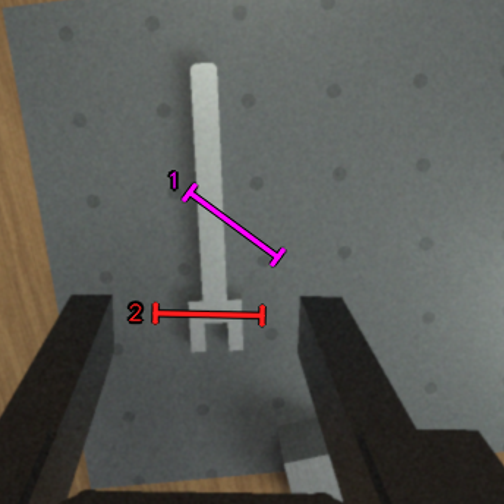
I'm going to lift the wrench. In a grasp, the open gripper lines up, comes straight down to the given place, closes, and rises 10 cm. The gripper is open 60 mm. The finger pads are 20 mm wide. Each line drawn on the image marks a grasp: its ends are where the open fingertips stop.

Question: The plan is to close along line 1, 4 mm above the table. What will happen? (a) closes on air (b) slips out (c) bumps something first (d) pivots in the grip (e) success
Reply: c
